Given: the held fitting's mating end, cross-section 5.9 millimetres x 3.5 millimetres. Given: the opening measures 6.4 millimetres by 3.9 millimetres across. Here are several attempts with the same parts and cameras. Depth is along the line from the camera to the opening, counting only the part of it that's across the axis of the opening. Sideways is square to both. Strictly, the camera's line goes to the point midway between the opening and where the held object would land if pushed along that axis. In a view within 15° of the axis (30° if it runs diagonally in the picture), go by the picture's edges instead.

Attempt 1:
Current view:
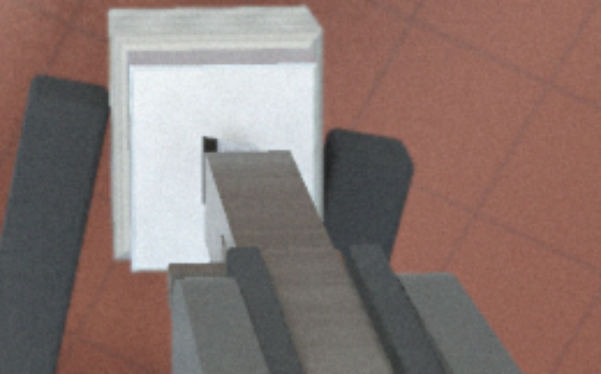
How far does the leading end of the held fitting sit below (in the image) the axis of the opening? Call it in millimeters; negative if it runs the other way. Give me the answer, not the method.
-0.5
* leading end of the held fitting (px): (236, 167)

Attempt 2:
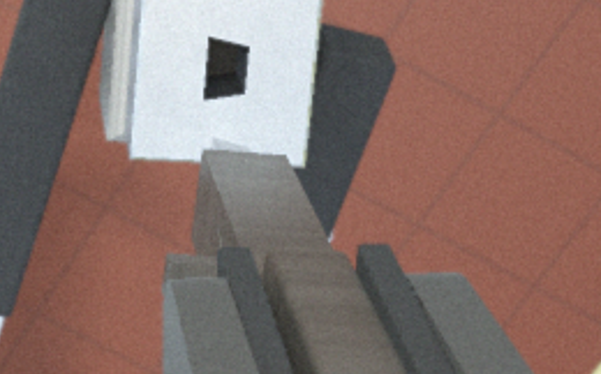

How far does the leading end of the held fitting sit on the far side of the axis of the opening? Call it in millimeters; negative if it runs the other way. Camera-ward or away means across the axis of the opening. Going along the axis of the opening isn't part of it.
5.1
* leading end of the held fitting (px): (226, 168)

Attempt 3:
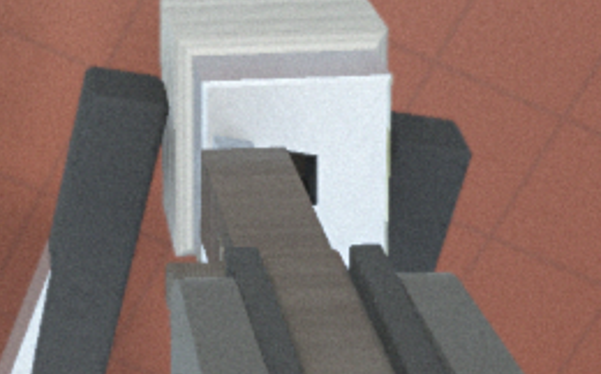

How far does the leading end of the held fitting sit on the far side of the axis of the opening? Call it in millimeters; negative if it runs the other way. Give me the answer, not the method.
-3.8
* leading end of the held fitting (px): (231, 163)

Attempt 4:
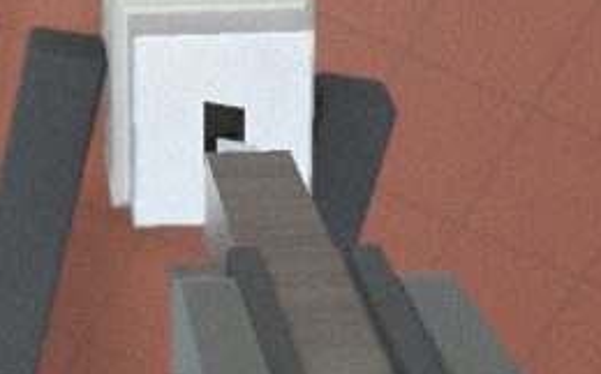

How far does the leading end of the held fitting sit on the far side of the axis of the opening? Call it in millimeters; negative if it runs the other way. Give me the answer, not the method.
0.0
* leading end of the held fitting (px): (236, 167)

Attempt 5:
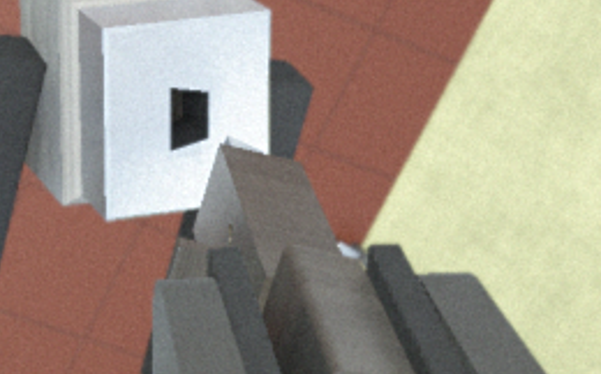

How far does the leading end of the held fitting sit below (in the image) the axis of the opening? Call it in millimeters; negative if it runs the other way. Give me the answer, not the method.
1.2
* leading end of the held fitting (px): (236, 167)

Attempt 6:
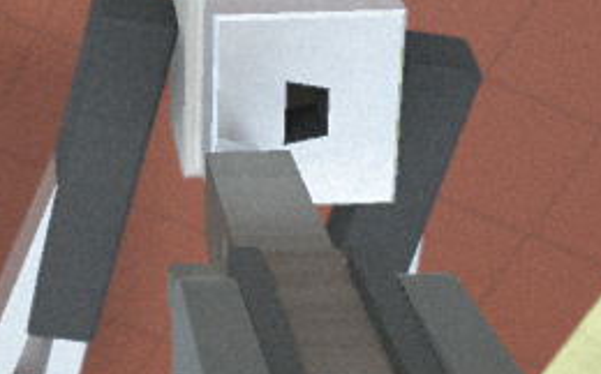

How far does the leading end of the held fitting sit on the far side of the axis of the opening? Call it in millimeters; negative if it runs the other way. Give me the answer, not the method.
2.4
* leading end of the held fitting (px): (236, 167)

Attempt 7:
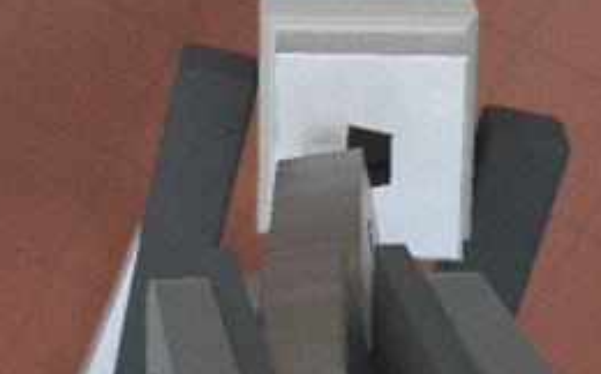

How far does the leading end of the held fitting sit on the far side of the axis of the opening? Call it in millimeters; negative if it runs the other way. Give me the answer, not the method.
0.3
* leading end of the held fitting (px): (329, 170)

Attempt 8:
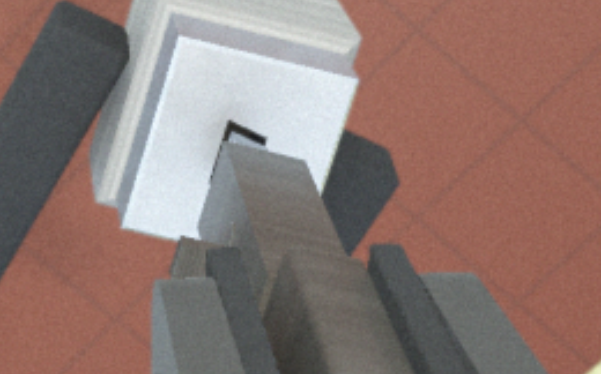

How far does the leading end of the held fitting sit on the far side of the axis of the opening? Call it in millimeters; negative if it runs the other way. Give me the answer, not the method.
0.0
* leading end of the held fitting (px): (240, 164)
